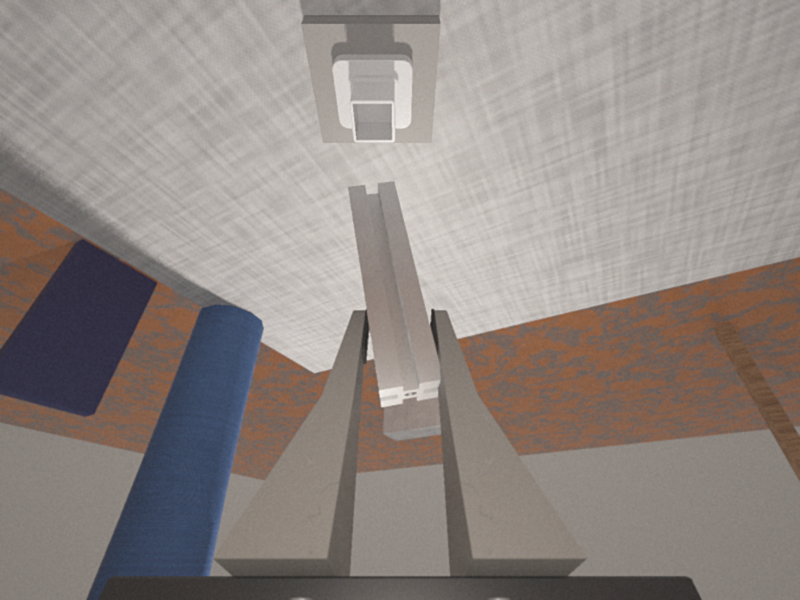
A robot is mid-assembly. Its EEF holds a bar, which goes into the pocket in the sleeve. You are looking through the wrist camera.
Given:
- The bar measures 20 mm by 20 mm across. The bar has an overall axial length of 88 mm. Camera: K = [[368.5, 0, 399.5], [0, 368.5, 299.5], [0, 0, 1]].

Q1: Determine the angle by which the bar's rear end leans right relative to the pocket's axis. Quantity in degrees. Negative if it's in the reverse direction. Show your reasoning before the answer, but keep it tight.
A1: Tip at (372, 201)
50 mm back along its center line: (391, 295)
If it were straight, that would be at (366, 290)
The difference has a component of 25.1 px right
At about 2.67 px/mm, that's 25.1 / 2.67 = 9.4 mm
Its rear end leans asin(9.4 / 50) = 11° that way, so its tip points left
Answer: +11

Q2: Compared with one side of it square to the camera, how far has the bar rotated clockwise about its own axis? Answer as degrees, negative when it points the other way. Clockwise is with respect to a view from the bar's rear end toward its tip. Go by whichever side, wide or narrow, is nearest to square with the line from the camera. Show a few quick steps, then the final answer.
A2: Across its tip, its midline runs from (350, 203) to (394, 198)
Square to the camera, that would run from (350, 205) to (394, 197)
So it's rolled about 5° clockwise
Answer: +5

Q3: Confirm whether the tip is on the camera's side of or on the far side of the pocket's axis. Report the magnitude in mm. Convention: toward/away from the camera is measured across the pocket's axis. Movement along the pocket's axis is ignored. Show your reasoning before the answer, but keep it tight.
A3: Tip at (372, 201), pocket at (373, 122)
Gap along the axis ≈ 69.2 mm
Pushed straight in, it lands at (377, 119)
Its miss has a component of 4.1 px towards the camera
Scale that way ≈ 1.74 px/mm
Offset = 4.1 / 1.74 = 2.4 mm
Answer: Camera's side, 2.4 mm

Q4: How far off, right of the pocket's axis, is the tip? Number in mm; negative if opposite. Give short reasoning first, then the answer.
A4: Tip at (372, 201), pocket at (373, 122)
Gap along the axis ≈ 69.2 mm
Pushed straight in, it lands at (377, 119)
Its miss has a component of 4.4 px right
Scale that way ≈ 1.8 px/mm
Offset = 4.4 / 1.8 = 2.4 mm
Answer: +2.4

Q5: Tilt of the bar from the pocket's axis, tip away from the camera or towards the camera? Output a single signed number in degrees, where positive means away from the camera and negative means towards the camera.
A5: -4

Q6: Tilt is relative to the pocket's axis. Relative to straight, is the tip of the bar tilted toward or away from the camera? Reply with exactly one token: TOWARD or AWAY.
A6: TOWARD

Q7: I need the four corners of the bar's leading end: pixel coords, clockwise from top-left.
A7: (347, 186), (394, 181), (394, 214), (352, 219)

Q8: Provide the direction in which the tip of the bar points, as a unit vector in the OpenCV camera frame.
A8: [-0.18, -0.85, 0.49]

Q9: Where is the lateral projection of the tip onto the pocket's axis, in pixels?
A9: (366, 204)
